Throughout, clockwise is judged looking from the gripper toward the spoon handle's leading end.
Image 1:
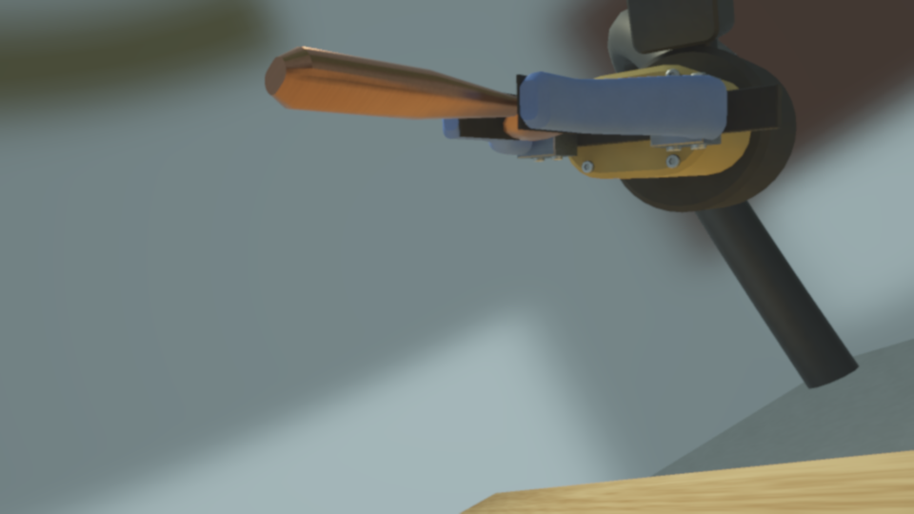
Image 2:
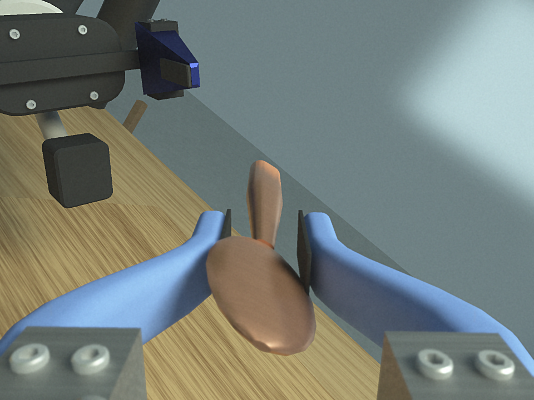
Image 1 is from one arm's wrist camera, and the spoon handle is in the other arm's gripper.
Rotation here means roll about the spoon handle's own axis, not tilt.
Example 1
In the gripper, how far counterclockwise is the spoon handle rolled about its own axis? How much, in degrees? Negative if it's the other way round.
-32
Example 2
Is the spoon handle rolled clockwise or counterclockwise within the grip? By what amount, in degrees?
32° clockwise
